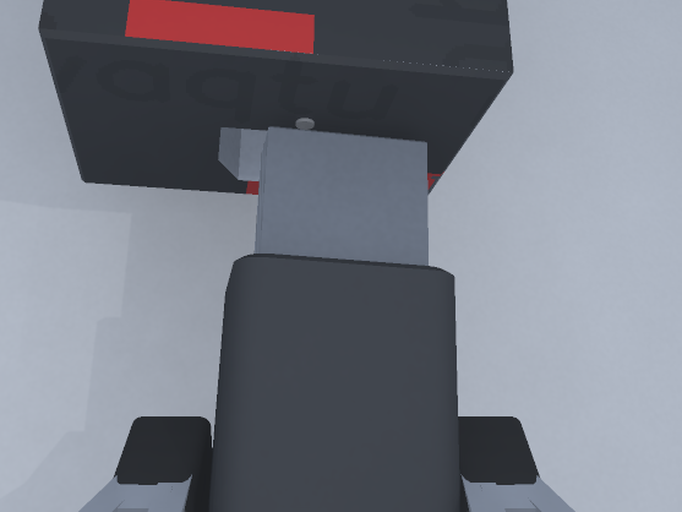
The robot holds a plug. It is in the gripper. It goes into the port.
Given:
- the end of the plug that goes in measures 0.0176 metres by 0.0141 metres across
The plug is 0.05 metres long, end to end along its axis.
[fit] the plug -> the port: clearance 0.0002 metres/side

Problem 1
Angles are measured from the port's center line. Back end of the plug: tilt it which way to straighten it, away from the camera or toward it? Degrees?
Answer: Toward the camera, 3°

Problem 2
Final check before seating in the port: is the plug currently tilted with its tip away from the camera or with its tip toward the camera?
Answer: It is tilted with its tip 3° toward the camera.

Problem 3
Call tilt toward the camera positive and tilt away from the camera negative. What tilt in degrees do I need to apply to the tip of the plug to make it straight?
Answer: -3°

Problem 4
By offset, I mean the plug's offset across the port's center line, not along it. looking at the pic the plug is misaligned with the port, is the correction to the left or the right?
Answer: to the left

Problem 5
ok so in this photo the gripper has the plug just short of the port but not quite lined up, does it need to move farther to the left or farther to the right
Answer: farther to the left

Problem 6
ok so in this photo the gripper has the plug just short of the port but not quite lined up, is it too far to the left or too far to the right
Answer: too far to the right

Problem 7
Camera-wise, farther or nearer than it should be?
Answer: Nearer

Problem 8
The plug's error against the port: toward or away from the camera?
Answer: Toward

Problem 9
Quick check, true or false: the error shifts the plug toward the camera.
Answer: True
